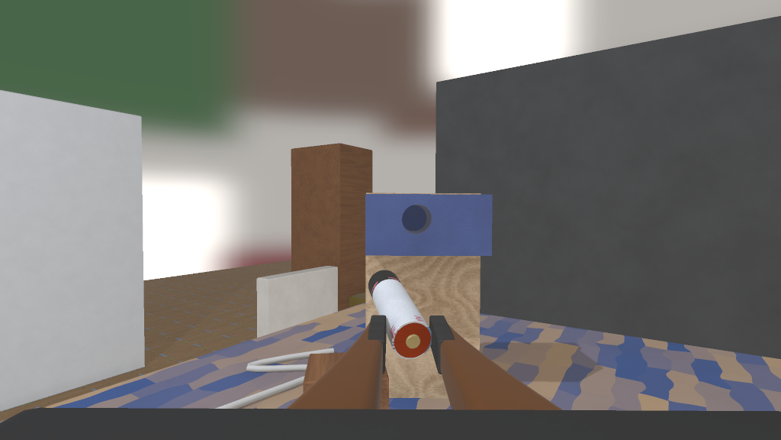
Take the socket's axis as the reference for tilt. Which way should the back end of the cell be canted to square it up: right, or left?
It should be canted left.
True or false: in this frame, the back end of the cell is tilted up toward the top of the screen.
False
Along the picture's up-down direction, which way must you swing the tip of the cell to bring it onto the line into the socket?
Downward
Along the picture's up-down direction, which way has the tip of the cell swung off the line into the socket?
Upward
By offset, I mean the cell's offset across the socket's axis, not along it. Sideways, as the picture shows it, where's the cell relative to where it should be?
Too far left
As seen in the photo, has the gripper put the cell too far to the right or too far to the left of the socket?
It has put it too far to the left.
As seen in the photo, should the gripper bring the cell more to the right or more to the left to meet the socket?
It should bring it more to the right.
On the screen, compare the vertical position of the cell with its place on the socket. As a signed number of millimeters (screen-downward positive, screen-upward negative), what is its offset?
+37.8 mm
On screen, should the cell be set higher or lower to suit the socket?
higher
